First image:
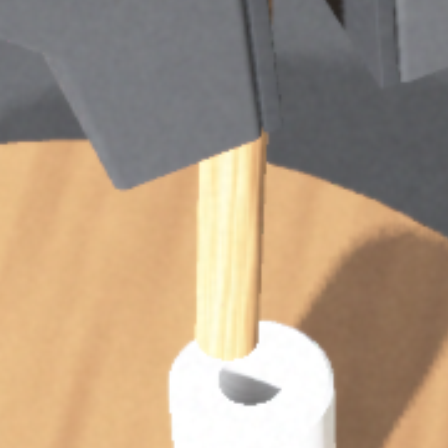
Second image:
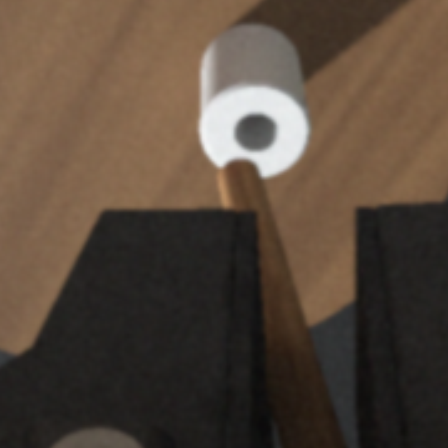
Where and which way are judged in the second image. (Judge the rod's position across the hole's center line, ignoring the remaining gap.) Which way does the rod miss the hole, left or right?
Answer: left
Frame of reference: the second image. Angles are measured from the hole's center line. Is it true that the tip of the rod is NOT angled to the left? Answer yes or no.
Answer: no
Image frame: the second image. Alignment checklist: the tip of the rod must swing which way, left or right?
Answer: right
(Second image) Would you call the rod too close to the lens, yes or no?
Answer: No
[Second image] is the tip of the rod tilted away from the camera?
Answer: yes
